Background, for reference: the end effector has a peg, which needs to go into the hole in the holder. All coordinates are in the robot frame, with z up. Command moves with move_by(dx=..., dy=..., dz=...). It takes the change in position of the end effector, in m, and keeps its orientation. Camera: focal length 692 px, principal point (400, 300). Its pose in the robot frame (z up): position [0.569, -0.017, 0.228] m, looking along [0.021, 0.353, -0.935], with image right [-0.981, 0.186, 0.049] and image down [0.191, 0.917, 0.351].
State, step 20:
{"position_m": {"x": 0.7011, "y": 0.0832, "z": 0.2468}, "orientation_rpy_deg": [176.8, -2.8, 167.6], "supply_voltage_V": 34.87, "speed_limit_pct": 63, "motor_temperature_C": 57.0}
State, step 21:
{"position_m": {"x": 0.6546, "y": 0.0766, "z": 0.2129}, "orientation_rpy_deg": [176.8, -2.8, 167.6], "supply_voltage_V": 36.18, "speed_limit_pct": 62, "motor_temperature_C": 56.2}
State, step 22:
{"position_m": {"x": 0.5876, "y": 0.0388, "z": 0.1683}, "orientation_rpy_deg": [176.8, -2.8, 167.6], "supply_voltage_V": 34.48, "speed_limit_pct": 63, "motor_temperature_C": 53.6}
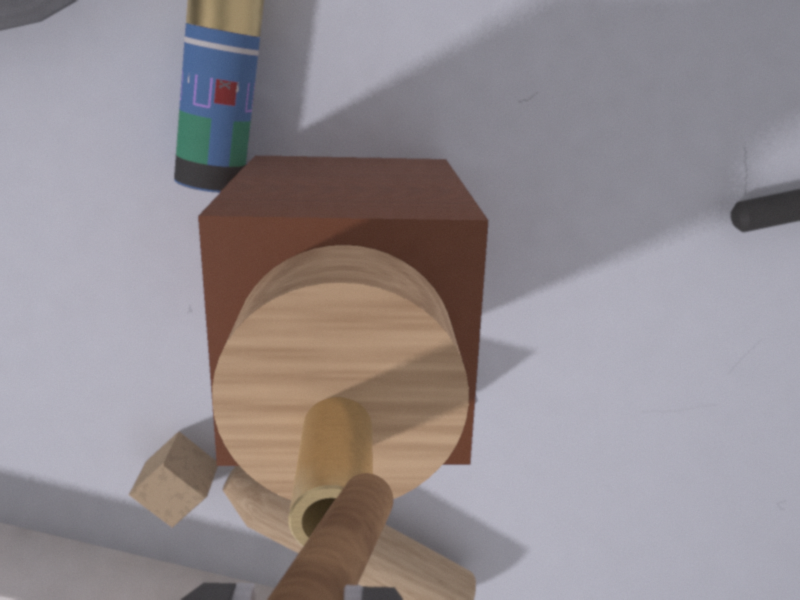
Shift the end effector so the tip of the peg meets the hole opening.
move_by(dx=0.0073, dy=0.0062, dz=-0.0038)

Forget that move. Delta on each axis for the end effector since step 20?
{"x": -0.1135, "y": -0.0444, "z": -0.0785}

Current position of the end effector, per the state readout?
{"x": 0.5876, "y": 0.0388, "z": 0.1683}
